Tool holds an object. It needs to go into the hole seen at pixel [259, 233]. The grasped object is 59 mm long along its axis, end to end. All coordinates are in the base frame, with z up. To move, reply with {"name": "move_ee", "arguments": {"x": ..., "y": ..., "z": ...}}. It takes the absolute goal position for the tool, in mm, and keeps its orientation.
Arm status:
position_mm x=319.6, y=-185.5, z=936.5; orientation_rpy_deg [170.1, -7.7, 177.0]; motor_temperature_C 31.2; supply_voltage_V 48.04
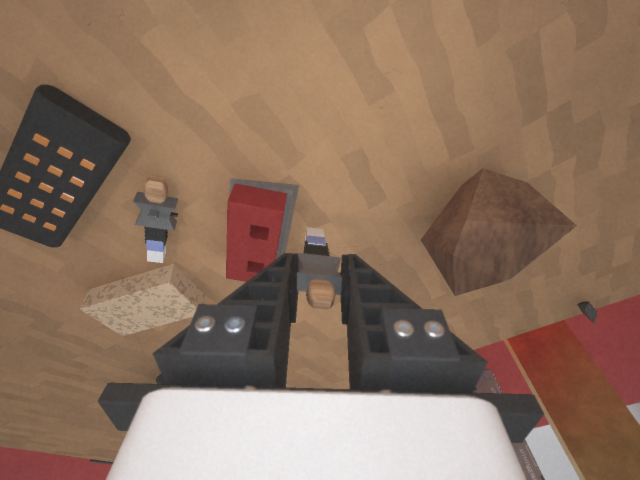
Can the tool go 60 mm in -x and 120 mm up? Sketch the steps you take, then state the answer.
Now at x=319.6, y=-185.5, z=936.5
Move by x=-60.0, y=0.0, z=120.0
x: 319.6 - 60.0 = 259.6
y: -185.5 + 0.0 = -185.5
z: 936.5 + 120.0 = 1056.5
Final answer: {"name": "move_ee", "arguments": {"x": 259.6, "y": -185.5, "z": 1056.5}}
